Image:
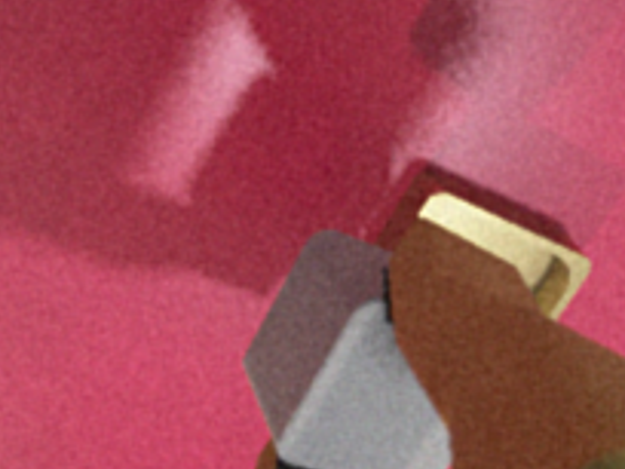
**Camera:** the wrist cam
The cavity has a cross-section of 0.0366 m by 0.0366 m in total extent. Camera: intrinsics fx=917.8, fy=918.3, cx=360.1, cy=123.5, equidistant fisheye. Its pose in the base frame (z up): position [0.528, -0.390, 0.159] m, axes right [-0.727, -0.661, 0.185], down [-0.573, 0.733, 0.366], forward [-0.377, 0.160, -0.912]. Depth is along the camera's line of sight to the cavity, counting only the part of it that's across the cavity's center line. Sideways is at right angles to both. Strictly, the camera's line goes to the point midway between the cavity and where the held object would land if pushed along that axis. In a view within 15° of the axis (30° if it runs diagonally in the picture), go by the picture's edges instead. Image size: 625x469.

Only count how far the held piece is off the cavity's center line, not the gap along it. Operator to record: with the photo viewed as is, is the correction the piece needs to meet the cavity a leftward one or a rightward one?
Rightward
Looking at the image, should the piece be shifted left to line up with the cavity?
No
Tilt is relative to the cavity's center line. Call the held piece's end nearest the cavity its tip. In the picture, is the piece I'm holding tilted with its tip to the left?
Yes
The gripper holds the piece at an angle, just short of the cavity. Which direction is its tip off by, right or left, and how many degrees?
Left, 9 degrees
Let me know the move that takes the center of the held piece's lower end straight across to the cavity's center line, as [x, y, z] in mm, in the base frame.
[-29.1, -8.8, 0.0]
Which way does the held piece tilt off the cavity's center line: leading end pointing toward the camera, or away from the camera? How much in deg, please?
0°
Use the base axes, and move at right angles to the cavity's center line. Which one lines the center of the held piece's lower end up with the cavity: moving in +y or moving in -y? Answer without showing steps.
-y
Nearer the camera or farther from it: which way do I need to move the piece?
Farther from it.
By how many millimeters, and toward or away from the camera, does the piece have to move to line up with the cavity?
21.9 mm away from the camera.
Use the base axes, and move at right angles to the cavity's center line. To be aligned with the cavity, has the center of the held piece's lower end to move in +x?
no
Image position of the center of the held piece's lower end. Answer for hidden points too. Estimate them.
x=349, y=325
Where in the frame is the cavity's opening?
x=466, y=309
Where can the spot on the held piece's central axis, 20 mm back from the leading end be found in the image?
x=389, y=388
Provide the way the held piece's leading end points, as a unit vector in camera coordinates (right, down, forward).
[-0.32, -0.30, 0.90]
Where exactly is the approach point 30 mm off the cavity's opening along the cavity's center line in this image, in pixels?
x=513, y=400
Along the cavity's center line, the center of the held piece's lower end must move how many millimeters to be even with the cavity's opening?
19.7 mm
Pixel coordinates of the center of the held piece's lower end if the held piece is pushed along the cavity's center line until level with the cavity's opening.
x=330, y=267
